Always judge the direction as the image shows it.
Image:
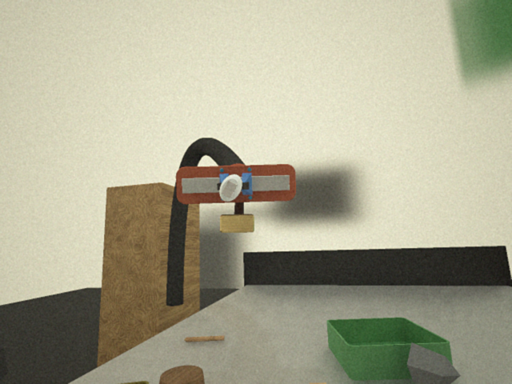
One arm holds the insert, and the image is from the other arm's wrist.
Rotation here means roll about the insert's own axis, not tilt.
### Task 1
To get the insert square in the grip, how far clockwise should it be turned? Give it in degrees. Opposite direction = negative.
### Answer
-30

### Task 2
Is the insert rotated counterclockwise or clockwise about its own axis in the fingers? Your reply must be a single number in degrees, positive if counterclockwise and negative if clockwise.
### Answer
-30
